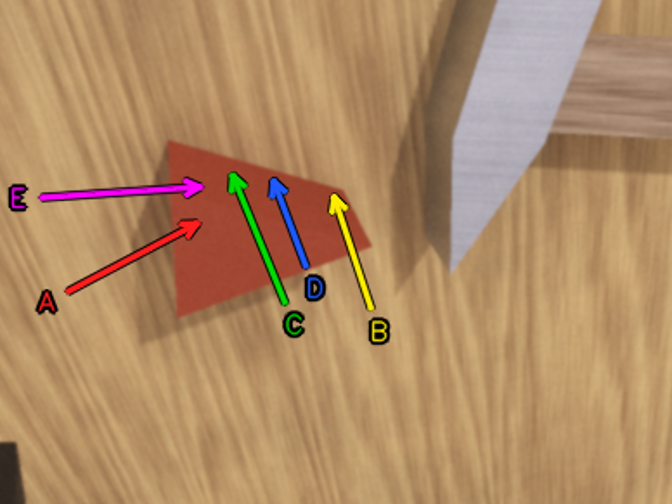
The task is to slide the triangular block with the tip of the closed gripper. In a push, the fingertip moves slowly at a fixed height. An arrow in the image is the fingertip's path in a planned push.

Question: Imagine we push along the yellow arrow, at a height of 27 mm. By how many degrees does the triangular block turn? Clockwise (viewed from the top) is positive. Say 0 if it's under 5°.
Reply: -33
